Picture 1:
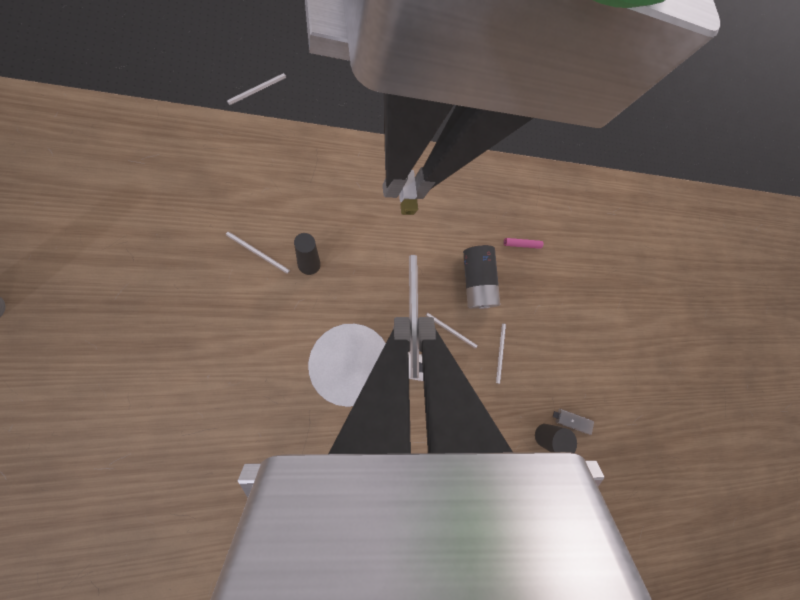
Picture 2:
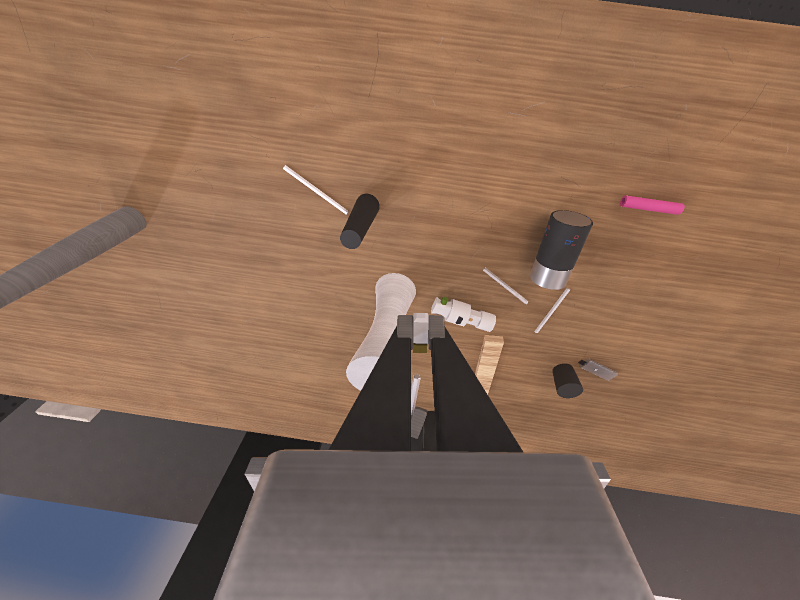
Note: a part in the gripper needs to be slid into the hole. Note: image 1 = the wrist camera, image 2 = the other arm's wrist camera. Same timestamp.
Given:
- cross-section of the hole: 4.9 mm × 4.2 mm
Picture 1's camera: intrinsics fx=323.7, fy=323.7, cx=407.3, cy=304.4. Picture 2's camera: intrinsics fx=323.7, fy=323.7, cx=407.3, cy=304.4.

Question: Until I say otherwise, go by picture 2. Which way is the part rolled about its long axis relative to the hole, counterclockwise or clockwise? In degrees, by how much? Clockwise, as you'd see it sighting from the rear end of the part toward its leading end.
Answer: Unclear from this view: probably between 10° clockwise and 30° counterclockwise. A closer look or another angle would help.
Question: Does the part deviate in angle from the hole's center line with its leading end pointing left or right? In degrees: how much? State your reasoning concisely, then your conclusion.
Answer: Leading end at [417, 376]
30 mm back along its center line: [411, 405]
If it were straight, that would be at [416, 405]
The difference has a component of 4.3 px left
At about 1.54 px/mm, that's 4.3 / 1.54 = 2.8 mm
Its rear end leans asin(2.8 / 30) = 5° that way, so its leading end points right
Answer: right, 5°
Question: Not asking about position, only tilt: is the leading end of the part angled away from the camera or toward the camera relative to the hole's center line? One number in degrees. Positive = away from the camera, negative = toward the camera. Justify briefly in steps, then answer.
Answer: Leading end at [417, 376]
30 mm back along its center line: [411, 405]
If it were straight, that would be at [416, 405]
The difference has a component of 0.5 px away from the camera
At about 1.34 px/mm, that's 0.5 / 1.34 = 0.4 mm
Its rear end leans asin(0.4 / 30) = 1° that way, so its leading end points toward the camera
Answer: -1
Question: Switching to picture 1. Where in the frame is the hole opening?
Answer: [409, 212]
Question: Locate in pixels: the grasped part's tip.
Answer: [412, 255]
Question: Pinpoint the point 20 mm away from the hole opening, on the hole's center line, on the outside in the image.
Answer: [413, 248]
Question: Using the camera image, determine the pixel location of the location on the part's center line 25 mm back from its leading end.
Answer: [413, 302]
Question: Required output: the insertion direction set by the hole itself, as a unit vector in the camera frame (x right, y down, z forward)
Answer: [-0.11, -0.99, 0.11]
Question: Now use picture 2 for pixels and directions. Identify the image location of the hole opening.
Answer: [419, 348]
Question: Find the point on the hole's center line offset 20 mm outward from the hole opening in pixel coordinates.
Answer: [418, 372]
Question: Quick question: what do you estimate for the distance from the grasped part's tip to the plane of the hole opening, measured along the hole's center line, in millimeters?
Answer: 24.0 mm
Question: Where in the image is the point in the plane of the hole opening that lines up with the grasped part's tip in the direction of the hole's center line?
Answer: [418, 348]
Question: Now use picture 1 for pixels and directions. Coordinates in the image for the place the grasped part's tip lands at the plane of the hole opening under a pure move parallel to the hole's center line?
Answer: [408, 212]
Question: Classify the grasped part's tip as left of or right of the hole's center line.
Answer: left
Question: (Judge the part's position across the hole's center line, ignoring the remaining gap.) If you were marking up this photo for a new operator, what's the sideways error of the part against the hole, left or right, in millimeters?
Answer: Left, 0.9 mm
